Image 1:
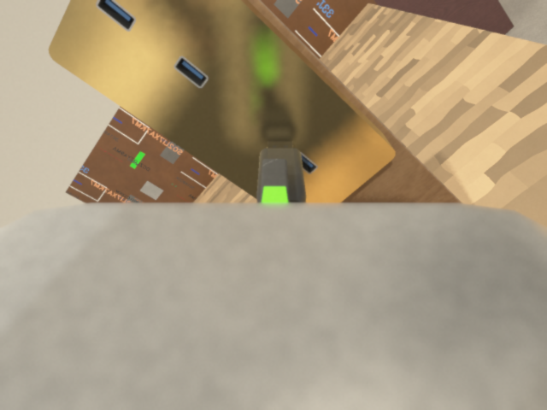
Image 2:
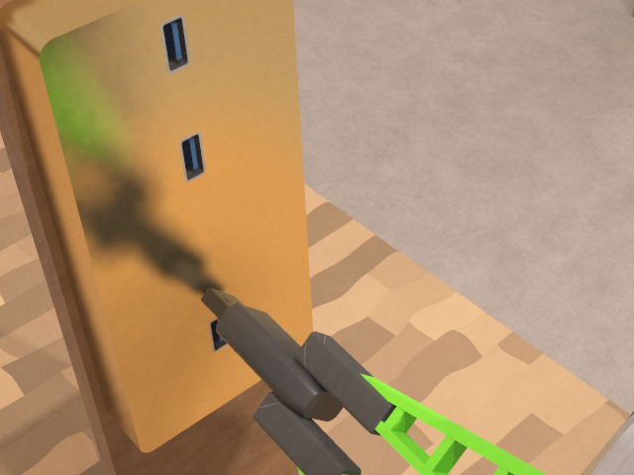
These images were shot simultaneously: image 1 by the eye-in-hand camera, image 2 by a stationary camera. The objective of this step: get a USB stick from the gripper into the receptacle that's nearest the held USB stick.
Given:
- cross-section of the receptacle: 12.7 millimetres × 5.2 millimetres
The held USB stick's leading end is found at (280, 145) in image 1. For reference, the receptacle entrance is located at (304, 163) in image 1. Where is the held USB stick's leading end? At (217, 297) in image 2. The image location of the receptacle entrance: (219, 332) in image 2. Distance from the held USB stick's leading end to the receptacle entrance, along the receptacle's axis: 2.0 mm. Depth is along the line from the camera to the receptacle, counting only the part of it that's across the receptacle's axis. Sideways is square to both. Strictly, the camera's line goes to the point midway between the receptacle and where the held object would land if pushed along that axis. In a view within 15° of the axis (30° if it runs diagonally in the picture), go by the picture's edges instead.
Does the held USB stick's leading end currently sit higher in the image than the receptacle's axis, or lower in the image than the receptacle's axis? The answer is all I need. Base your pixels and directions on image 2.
Higher
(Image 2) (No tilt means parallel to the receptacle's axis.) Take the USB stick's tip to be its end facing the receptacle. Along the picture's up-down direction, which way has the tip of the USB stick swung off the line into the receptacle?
Upward
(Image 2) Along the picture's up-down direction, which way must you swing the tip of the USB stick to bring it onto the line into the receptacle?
Downward
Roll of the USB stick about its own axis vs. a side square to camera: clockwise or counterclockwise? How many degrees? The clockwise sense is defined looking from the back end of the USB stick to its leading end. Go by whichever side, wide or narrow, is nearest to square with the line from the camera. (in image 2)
Counterclockwise, 18 degrees
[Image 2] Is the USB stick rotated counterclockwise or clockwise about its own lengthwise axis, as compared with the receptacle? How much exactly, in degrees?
Counterclockwise, 42 degrees
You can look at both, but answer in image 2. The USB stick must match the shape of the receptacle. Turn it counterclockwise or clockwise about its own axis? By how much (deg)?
Clockwise, 42 degrees
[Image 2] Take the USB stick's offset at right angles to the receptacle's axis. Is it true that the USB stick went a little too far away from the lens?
No
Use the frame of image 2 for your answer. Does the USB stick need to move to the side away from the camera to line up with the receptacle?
Yes
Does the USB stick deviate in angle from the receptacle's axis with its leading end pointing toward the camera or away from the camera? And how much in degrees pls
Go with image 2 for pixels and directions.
Away, 1 degree
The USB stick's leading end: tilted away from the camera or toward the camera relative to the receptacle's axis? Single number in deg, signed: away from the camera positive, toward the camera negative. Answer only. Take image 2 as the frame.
+1
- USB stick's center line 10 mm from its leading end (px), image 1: (280, 155)
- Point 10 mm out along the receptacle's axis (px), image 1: (306, 173)
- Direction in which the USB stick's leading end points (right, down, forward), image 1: [0.00, -0.61, 0.80]
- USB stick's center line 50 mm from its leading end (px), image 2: (325, 406)
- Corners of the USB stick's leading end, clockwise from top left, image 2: (208, 286), (235, 295), (226, 308), (199, 299)
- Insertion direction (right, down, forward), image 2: [-0.63, -0.52, 0.58]
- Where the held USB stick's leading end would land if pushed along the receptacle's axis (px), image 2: (213, 293)
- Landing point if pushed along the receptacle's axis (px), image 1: (279, 143)
